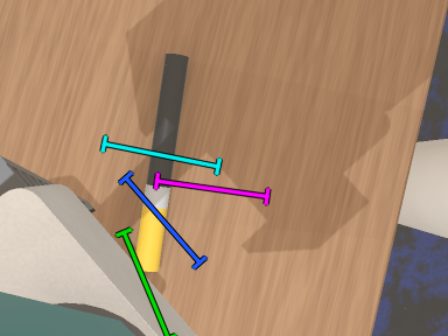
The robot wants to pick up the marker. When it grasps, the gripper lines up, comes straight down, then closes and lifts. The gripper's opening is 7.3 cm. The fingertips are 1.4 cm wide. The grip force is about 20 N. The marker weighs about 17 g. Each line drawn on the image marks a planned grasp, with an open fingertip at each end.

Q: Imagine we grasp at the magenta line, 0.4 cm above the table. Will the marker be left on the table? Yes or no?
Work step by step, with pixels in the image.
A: Open fingertips: (156, 181) and (267, 196)
Way in: a finger hits the marker at (153, 191).
Answer: Yes
